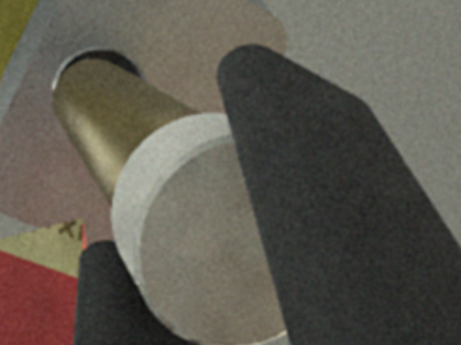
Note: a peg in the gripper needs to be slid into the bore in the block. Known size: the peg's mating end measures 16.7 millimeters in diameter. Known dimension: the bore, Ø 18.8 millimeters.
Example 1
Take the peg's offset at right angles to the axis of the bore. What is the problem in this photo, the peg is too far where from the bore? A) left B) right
A
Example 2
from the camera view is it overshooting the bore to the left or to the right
to the left
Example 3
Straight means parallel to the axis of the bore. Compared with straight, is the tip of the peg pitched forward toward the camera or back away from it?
The tip is pitched back away from the camera.
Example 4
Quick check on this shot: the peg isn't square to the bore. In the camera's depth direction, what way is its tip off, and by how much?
Away from the camera, 16°
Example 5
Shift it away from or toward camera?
Away
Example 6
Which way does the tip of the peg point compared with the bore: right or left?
Left
